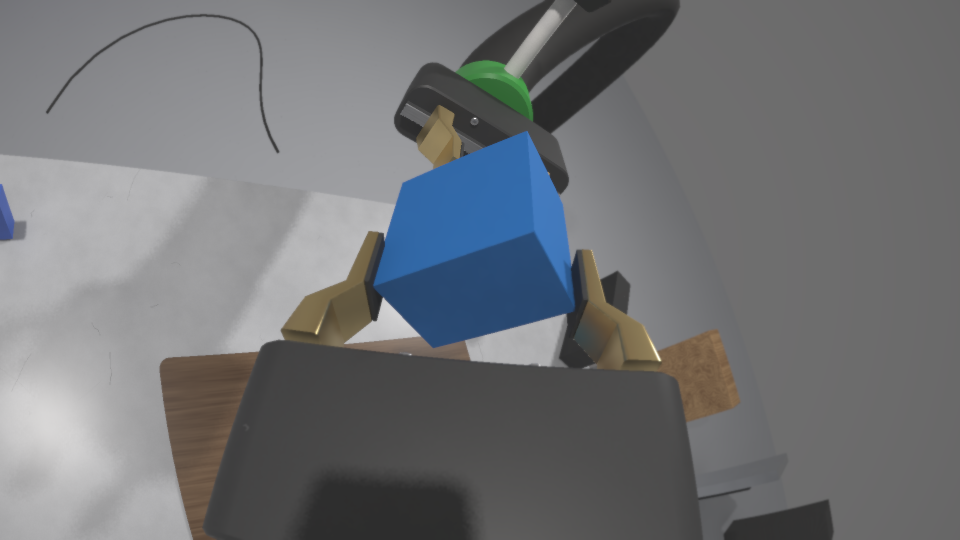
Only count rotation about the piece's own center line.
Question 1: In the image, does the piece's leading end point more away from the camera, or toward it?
Away
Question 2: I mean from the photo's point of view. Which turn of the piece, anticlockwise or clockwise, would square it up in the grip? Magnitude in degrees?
Clockwise, 31°
